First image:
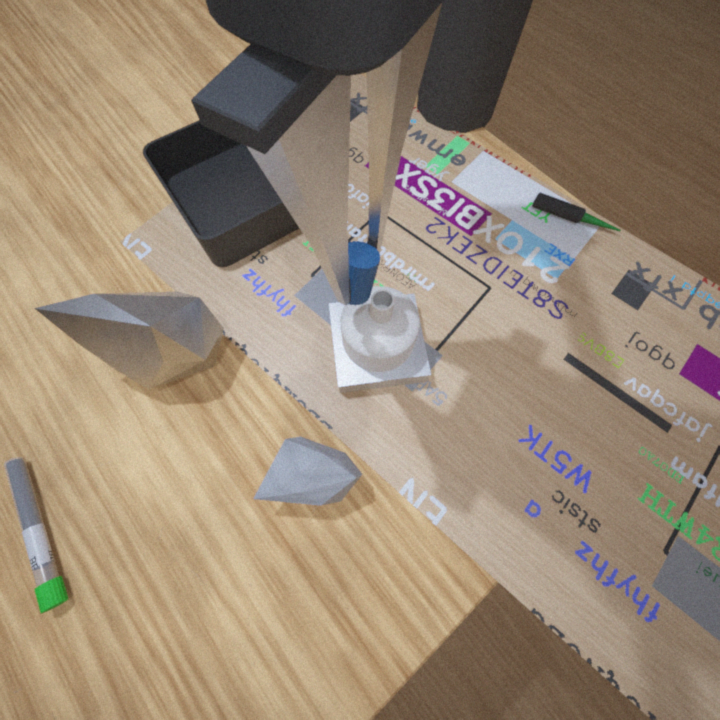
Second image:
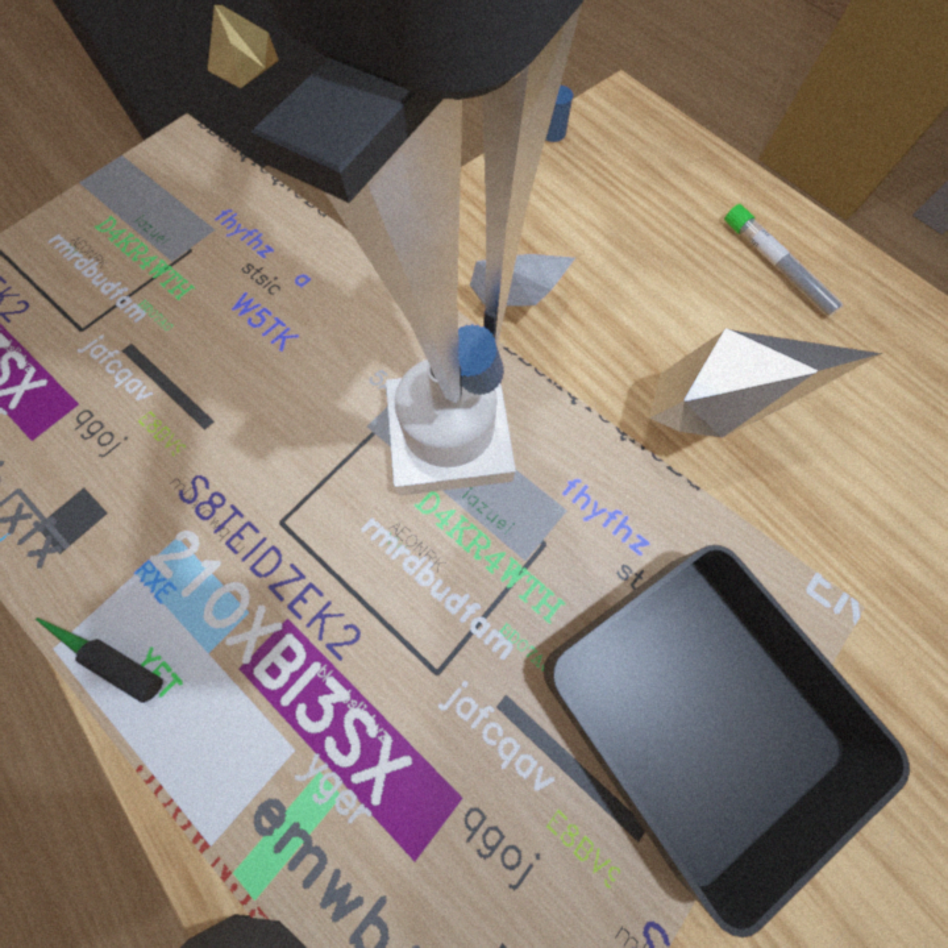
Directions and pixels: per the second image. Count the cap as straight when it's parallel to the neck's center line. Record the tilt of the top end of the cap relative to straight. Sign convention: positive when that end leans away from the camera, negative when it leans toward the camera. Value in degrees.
-13°
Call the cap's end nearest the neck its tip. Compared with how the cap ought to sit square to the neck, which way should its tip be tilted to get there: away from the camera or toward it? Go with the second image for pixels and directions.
Toward it
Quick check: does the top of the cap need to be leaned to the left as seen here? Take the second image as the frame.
No.
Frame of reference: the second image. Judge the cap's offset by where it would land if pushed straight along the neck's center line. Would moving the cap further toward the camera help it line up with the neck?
No
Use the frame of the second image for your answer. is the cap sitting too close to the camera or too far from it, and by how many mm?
too close to the camera, 4.1 mm
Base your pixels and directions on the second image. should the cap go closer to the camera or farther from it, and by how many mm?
farther from the camera, 4.1 mm
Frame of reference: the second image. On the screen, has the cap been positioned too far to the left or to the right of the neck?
It has been positioned too far to the right.
